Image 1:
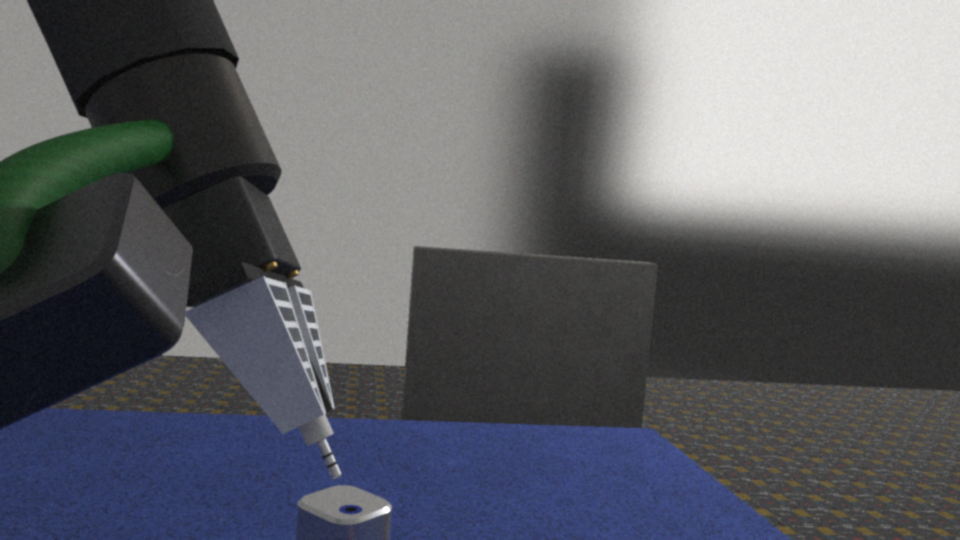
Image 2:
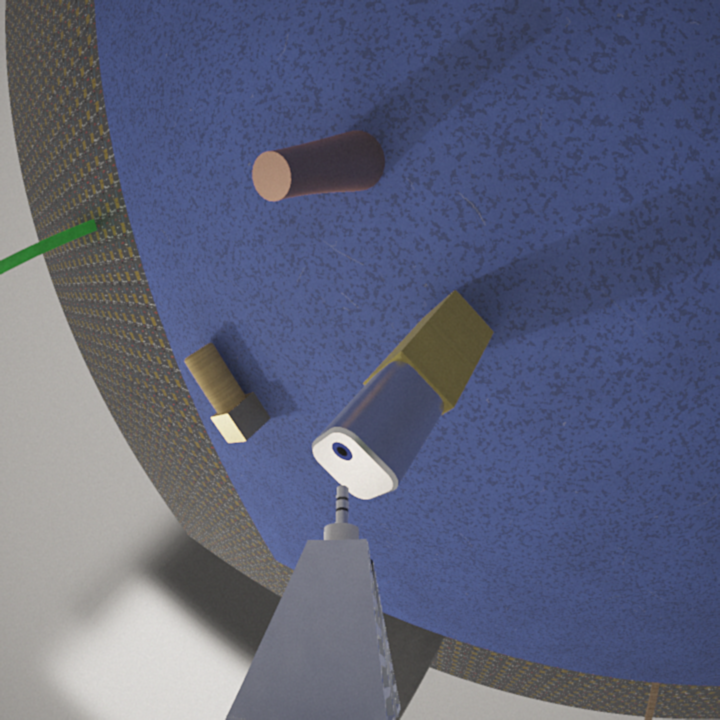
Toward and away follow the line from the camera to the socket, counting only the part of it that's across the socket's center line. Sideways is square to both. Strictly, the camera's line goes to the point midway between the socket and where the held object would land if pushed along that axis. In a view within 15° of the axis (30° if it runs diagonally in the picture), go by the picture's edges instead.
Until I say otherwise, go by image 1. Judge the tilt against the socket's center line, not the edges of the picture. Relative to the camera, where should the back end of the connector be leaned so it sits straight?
Toward the camera
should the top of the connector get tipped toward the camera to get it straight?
yes
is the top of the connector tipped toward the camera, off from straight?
no
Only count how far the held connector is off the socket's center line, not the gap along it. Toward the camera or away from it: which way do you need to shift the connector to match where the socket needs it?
Toward
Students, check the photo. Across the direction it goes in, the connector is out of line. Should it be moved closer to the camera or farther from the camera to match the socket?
Closer
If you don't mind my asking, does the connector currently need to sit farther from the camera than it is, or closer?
closer
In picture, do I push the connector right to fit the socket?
Yes
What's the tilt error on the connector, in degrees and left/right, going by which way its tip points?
28° right
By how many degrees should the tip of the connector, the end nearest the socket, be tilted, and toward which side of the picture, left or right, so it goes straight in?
28° to the left
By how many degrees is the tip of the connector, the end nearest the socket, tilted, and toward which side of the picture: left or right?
28° to the right
